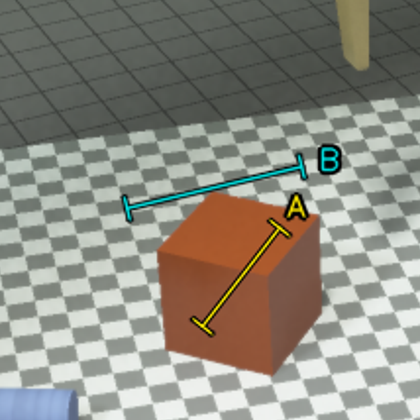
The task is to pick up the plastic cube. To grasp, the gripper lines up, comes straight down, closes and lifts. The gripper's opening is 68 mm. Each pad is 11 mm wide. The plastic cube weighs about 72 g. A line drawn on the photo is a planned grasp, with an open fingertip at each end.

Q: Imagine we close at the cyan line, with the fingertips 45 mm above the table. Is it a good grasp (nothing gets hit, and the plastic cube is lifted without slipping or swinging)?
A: No.
